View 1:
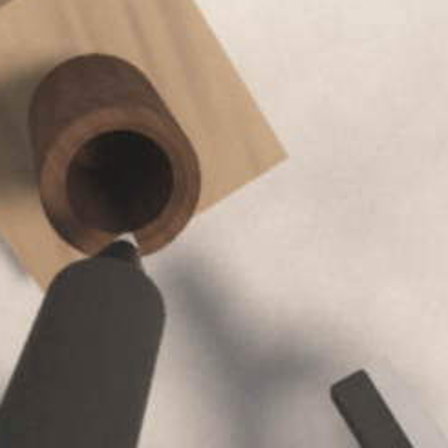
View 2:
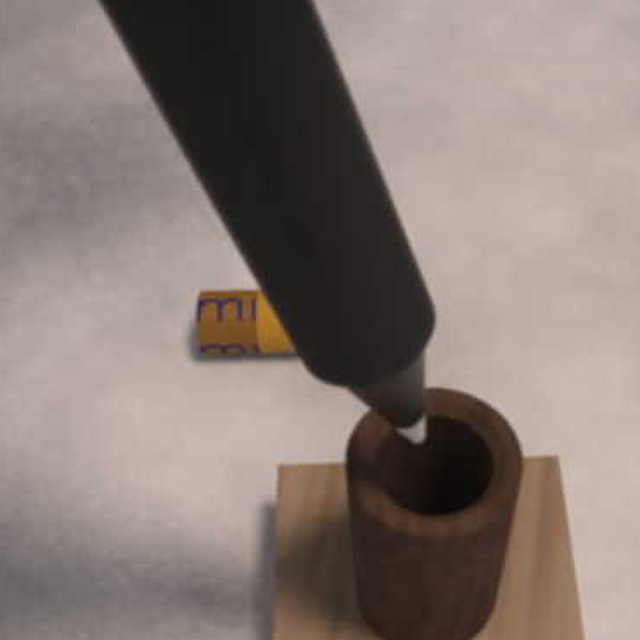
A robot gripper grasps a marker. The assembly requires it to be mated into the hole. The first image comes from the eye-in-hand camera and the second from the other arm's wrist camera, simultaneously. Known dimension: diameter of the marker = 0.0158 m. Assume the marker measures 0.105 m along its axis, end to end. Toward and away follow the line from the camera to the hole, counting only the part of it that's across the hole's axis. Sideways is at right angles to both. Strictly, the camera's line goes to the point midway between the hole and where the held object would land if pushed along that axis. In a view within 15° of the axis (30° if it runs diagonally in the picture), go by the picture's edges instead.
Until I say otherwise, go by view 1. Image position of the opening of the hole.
(120,185)
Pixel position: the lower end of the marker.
(127,237)
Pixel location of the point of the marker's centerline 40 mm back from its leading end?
(79,391)
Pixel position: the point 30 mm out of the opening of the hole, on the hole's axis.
(147,253)
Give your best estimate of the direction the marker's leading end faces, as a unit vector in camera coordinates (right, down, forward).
[0.20, -0.42, 0.88]
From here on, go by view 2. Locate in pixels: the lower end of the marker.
(418,437)
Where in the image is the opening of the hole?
(434,457)
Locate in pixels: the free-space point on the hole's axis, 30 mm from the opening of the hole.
(442,314)
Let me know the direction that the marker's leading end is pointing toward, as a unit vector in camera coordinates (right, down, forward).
[0.25, 0.56, 0.79]
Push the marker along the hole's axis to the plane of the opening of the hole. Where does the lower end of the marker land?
(416,481)
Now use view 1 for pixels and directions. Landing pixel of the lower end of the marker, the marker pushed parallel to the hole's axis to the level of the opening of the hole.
(119,214)
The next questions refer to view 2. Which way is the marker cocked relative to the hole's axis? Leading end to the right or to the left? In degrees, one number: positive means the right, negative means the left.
16
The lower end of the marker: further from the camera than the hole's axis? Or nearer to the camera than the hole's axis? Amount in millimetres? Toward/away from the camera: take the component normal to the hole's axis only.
Nearer, 4.0 mm
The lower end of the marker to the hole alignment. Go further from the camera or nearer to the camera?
Further
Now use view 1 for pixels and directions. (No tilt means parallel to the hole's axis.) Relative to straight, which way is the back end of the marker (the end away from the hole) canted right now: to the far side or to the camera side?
Far side
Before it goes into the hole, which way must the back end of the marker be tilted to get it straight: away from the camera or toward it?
The back end must be tilted 2° toward the camera.
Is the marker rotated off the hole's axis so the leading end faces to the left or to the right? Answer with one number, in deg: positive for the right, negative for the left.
16
